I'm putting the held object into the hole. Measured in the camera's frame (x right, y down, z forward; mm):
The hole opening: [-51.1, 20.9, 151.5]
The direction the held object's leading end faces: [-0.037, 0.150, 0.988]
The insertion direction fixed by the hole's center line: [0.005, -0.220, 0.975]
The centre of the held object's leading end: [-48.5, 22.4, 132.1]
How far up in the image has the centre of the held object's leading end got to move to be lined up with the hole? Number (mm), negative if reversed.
-2.8
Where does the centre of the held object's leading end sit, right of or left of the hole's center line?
right
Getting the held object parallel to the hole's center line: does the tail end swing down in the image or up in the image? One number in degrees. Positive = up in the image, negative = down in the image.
-21
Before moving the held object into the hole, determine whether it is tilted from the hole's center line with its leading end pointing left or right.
left
